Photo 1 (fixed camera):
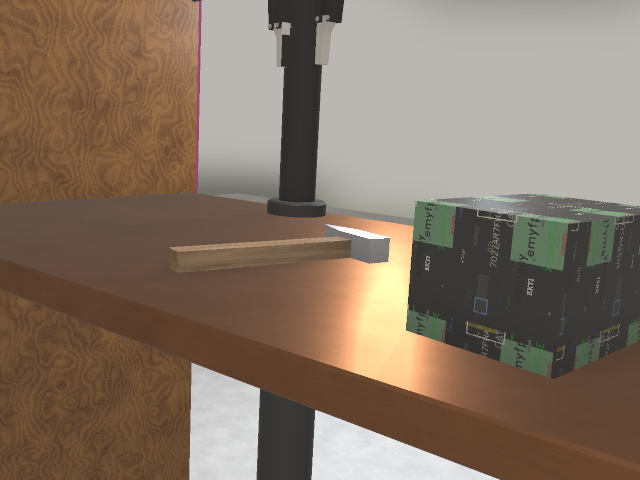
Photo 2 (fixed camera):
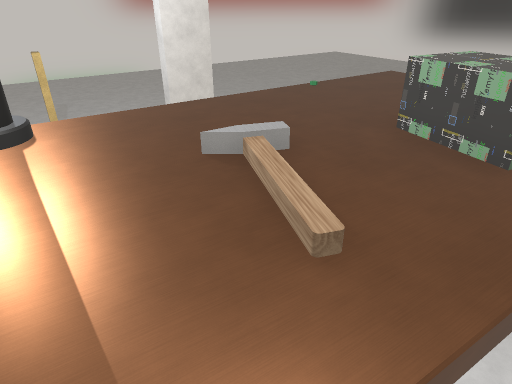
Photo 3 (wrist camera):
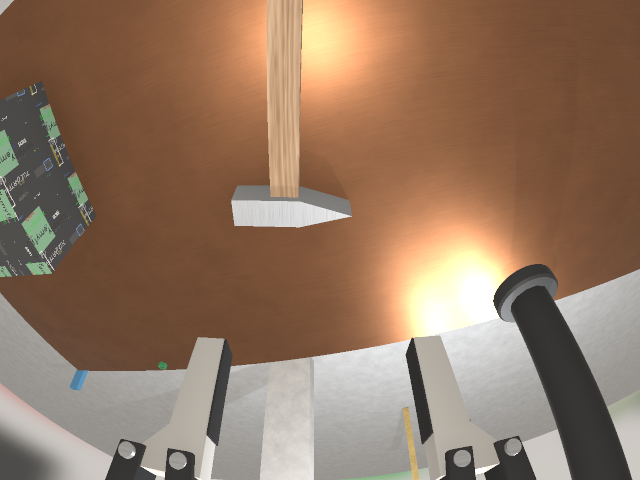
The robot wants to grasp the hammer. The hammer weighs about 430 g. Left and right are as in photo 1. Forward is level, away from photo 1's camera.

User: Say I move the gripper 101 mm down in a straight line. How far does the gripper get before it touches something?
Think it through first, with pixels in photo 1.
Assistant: Path of the gripper's tip: (301, 65) to (296, 167)
Height above the table: 192 mm to 91 mm
Nothing is in the way.
Answer: All the way
